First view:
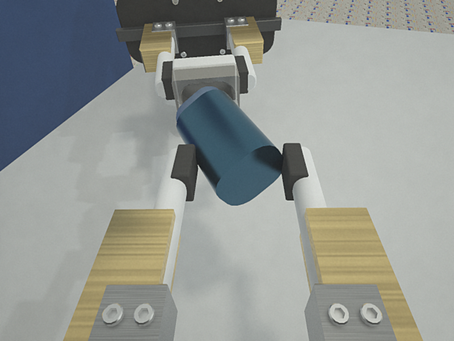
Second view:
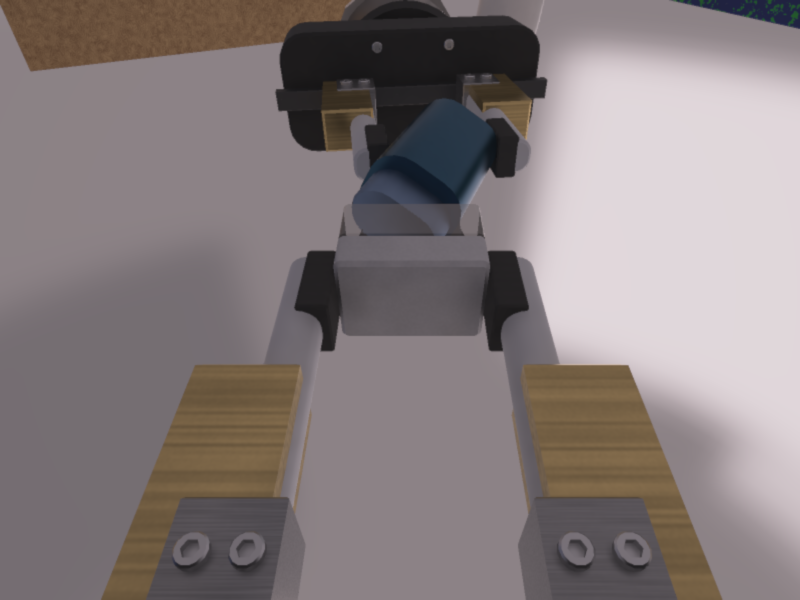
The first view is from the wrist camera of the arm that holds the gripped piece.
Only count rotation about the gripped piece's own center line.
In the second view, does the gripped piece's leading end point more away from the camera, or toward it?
Toward
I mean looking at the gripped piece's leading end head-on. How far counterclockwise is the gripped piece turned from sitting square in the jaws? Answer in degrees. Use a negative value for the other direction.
-28
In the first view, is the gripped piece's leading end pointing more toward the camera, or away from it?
Away
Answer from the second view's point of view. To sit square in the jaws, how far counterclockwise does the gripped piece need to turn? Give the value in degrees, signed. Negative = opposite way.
28
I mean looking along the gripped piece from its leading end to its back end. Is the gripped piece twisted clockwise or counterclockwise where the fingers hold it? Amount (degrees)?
28° clockwise
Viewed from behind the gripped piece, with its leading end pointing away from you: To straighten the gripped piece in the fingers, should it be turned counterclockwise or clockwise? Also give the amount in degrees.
28° clockwise
